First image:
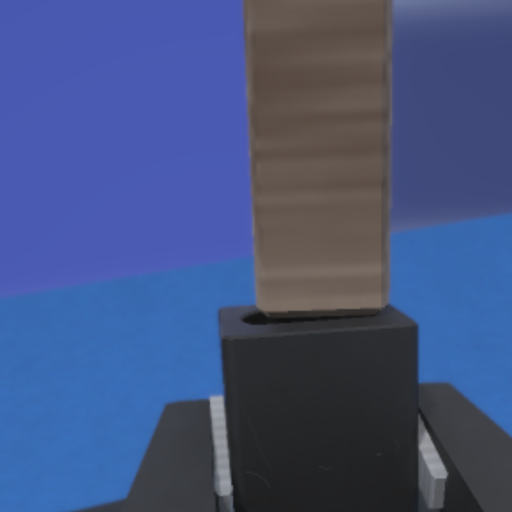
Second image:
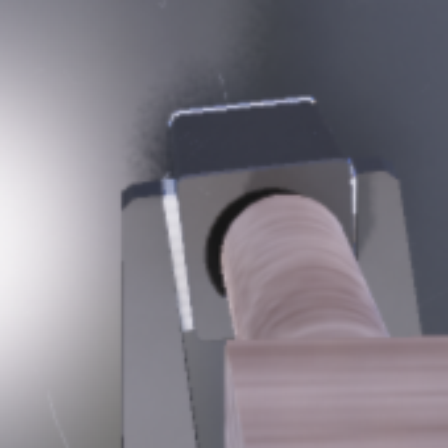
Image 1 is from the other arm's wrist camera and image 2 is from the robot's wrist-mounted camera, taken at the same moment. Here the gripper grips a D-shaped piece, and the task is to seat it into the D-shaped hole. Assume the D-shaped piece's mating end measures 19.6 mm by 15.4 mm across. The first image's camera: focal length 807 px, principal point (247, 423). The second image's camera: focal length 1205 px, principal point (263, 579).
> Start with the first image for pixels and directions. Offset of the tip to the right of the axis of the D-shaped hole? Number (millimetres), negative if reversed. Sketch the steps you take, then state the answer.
Tip at (322, 310), D-shaped hole at (308, 314)
Gap along the axis ≈ 0.5 mm
Pushed straight in, it lands at (322, 313)
Its miss has a component of 13.8 px right
Scale that way ≈ 6.78 px/mm
Offset = 13.8 / 6.78 = 2.0 mm
So: +2.0
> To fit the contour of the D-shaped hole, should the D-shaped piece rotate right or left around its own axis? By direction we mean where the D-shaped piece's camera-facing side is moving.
Right
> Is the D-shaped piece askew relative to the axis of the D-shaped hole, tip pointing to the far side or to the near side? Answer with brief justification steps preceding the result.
If it were straight, the D-shaped piece would be seen about 81° from end-on
It's seen about 78° from end-on
Its rear end leans 81 - 78 = 3° to the near side, so its tip points to the far side
So: Far side
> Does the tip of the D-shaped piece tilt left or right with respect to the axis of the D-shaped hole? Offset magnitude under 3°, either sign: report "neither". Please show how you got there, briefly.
Tip at (322, 310)
30 mm back along its center line: (318, 91)
If it were straight, that would be at (314, 92)
The difference has a component of 4.0 px right
At about 7.37 px/mm, that's 4.0 / 7.37 = 0.5 mm
Its rear end leans asin(0.5 / 30) = 1° that way, so its tip points left
So: neither
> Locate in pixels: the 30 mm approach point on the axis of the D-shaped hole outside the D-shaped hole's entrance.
(299, 97)
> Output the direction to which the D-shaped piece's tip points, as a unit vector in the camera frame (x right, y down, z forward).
[0.05, 0.94, 0.33]
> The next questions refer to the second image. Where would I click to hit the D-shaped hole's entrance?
(270, 254)
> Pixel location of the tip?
(283, 254)
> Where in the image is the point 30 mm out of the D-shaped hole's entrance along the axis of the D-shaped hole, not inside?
(290, 325)
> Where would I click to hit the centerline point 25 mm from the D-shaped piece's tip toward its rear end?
(304, 320)
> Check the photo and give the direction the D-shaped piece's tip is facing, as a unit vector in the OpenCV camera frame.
[-0.10, -0.58, 0.81]
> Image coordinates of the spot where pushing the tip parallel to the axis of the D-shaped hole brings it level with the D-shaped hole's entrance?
(283, 253)
